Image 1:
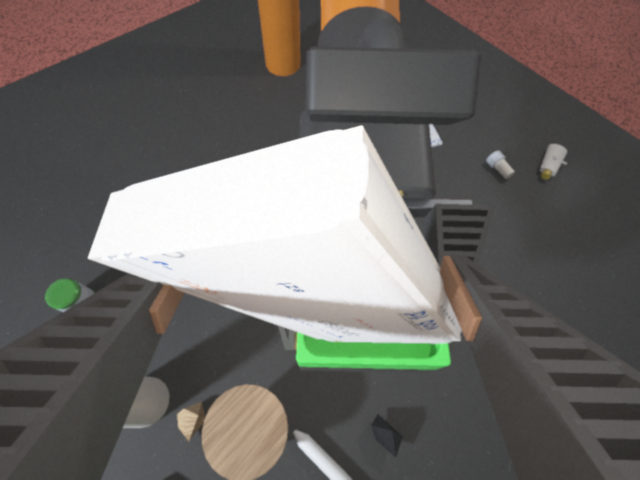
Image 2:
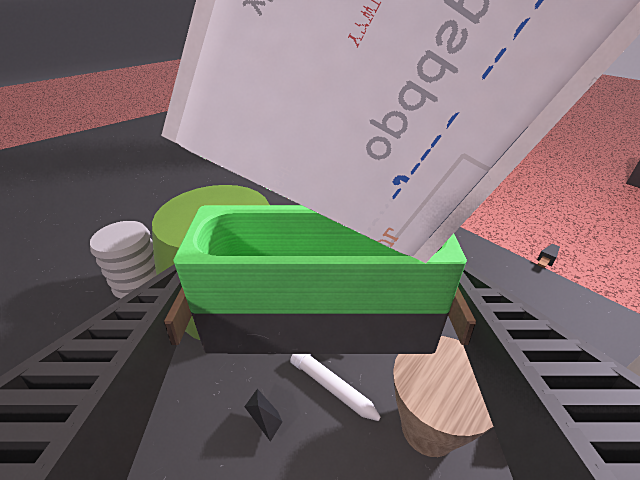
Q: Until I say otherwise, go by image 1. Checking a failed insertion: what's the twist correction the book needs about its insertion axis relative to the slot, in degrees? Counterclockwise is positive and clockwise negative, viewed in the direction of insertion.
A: 4°

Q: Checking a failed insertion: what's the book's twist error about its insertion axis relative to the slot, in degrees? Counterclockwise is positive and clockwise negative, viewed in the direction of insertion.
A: -4°

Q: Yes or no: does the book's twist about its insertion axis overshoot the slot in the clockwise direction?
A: Yes

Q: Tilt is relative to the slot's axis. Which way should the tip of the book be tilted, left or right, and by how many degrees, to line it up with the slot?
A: Left, 28 degrees

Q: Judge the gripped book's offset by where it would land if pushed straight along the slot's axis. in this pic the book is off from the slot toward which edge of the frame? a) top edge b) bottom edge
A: a

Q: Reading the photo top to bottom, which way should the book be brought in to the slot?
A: Toward the bottom

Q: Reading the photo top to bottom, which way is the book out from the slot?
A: Toward the top

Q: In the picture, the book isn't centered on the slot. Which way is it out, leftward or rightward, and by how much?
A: Rightward, 2.9 mm

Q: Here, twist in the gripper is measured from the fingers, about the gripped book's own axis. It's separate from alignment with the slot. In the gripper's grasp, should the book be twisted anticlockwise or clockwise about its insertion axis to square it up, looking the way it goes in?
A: Anticlockwise

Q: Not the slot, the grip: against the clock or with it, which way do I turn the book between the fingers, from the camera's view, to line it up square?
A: against
